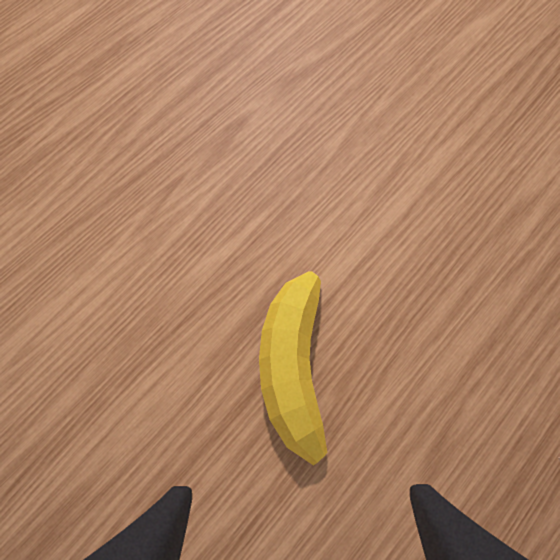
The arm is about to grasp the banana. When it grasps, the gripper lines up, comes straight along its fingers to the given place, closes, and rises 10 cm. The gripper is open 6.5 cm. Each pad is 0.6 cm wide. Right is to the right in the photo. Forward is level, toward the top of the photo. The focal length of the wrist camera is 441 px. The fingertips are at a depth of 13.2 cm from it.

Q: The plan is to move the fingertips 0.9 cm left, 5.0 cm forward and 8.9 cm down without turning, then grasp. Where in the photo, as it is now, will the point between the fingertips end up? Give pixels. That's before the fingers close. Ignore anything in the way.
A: [280, 368]

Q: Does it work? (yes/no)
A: yes
